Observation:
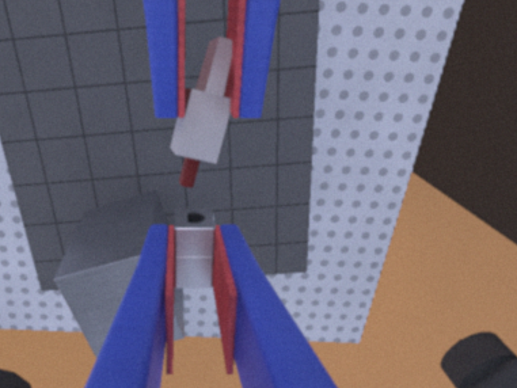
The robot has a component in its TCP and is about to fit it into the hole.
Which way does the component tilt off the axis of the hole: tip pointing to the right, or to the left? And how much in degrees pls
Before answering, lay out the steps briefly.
Tip at (184, 184)
30 mm back along its center line: (207, 95)
If it were straight, that would be at (185, 94)
The difference has a component of 22.6 px to the right
At about 3.24 px/mm, that's 22.6 / 3.24 = 7.0 mm
Its rear end leans asin(7.0 / 30) = 13° that way, so its tip points to the left
Answer: 13° left
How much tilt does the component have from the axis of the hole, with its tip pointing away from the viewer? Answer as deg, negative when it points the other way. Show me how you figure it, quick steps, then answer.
If it were straight, the component would be seen about 65° from end-on
It's seen about 78° from end-on
Its rear end leans 78 - 65 = 13° away from the viewer, so its tip points toward the viewer
Answer: -13
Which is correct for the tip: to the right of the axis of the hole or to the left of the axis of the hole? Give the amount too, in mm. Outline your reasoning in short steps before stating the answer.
Tip at (184, 184), hole at (194, 217)
Gap along the axis ≈ 12.6 mm
Pushed straight in, it lands at (184, 218)
Its miss has a component of 9.7 px to the left
Scale that way ≈ 2.91 px/mm
Offset = 9.7 / 2.91 = 3.3 mm
Answer: 3.3 mm left
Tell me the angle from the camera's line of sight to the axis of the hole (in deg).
60
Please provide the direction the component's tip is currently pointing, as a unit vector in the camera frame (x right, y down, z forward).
[-0.24, 0.95, 0.18]
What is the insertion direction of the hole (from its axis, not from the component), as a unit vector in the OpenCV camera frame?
[0.00, 0.92, 0.39]
